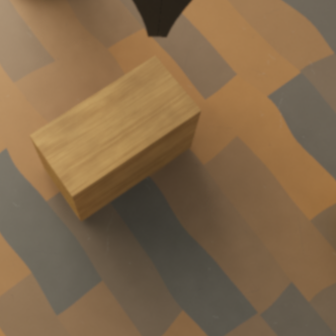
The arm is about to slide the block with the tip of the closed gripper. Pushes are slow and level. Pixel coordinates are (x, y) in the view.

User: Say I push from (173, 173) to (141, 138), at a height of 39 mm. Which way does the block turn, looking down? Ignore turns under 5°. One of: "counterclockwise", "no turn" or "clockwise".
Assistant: counterclockwise
